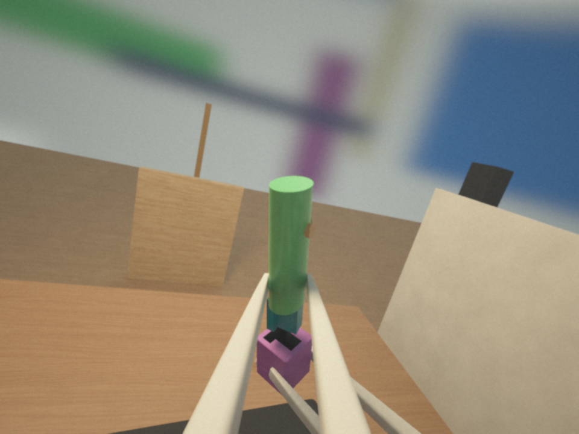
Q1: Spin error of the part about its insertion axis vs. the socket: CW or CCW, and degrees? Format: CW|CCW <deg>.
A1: CCW 16
